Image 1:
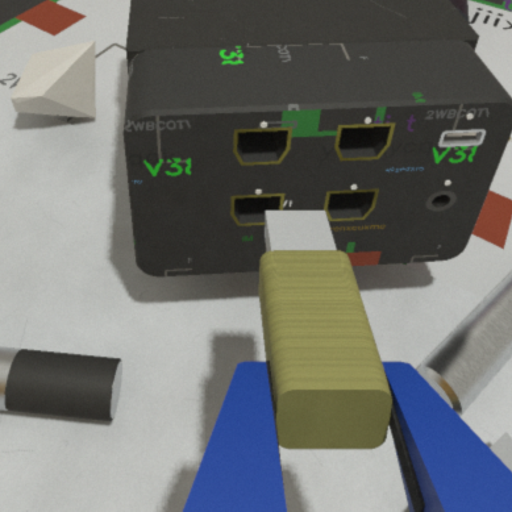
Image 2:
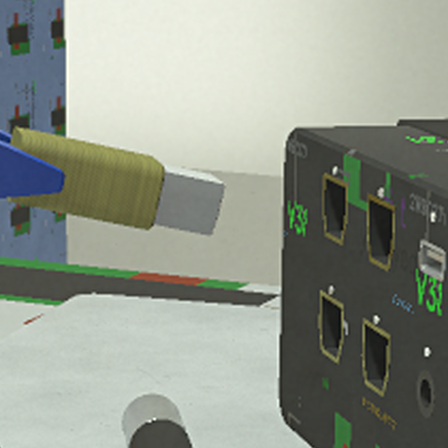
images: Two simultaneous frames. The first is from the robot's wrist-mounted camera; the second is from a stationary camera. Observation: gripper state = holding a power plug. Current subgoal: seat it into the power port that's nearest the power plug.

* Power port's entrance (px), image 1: x=261, y=146
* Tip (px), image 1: x=293, y=230
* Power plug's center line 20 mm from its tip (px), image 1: x=306, y=291
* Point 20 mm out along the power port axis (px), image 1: x=272, y=198
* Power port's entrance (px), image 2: x=334, y=209
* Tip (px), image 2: x=212, y=206
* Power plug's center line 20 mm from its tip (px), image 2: x=132, y=189
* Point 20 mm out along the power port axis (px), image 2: x=257, y=211
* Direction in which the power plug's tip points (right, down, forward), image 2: [0.93, 0.17, 0.34]
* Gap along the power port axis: 32.4 mm
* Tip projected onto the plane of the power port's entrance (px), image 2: x=339, y=203
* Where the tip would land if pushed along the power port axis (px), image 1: x=273, y=141
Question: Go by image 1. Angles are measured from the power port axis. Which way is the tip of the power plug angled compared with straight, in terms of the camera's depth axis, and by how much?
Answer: Away from the camera, 13°
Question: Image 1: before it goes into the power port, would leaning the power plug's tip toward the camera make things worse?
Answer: no
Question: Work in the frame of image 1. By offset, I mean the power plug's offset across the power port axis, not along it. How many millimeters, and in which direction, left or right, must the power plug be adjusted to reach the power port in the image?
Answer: 4.0 mm, left
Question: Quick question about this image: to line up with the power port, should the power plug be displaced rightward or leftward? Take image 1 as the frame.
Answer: It should be displaced leftward.
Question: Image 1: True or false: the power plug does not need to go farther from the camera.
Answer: False
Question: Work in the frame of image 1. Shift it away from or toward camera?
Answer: Away
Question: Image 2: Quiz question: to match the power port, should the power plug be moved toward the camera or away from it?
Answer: Away from it
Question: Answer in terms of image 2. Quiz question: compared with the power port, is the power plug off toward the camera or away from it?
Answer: Toward it
